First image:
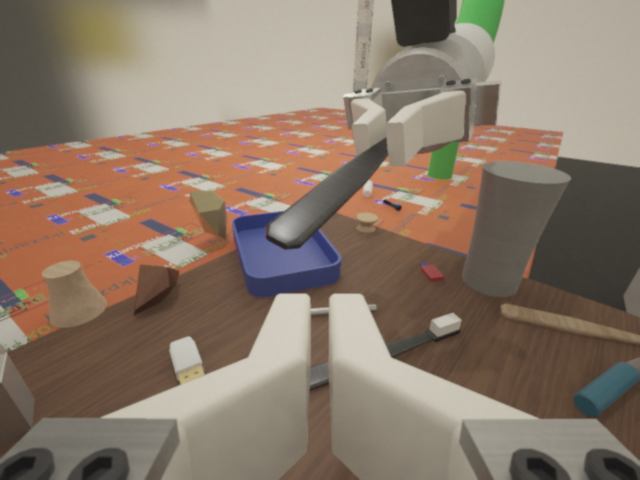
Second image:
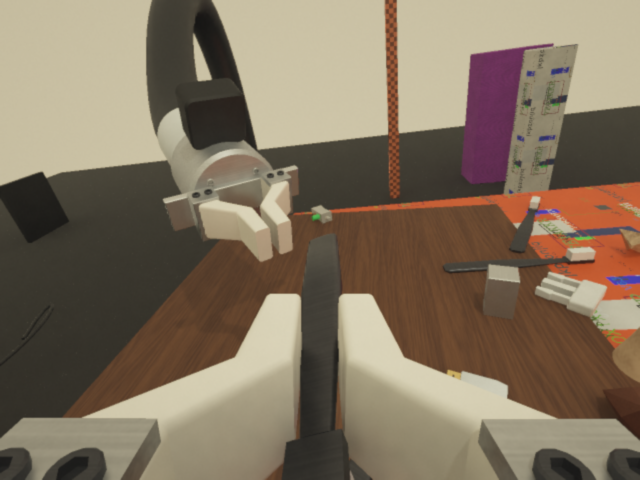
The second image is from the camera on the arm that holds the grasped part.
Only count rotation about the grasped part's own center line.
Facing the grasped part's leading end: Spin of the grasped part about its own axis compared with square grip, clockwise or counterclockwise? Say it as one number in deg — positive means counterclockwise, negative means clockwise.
-19
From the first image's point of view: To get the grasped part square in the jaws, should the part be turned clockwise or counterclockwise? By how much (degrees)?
Counterclockwise, 19 degrees
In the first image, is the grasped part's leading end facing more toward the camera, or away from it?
Toward
